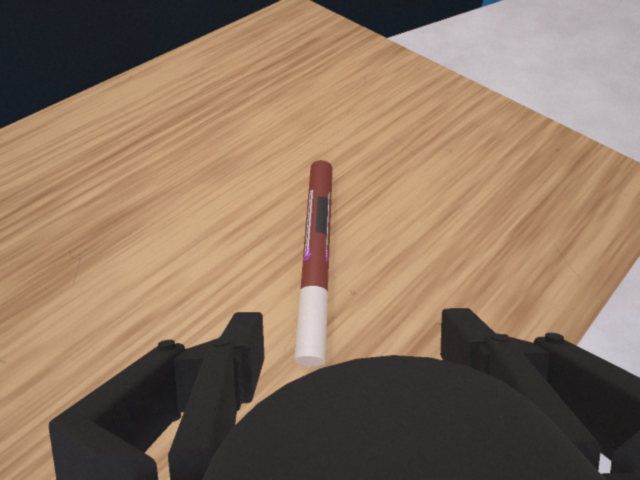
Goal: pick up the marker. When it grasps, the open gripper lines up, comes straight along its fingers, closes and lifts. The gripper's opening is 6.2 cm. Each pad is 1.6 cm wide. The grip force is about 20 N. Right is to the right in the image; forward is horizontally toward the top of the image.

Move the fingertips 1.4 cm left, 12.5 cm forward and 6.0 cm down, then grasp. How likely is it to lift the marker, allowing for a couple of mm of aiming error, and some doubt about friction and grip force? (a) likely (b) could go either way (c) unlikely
c

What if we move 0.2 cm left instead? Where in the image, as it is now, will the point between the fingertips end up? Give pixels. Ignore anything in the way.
[347, 335]

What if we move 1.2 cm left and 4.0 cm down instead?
[319, 370]

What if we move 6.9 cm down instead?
[345, 389]

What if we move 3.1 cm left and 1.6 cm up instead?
[258, 316]

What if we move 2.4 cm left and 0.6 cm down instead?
[285, 341]

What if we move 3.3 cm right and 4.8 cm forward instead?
[425, 224]

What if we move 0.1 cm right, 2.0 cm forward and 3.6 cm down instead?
[347, 323]

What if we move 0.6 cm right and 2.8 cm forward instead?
[363, 265]
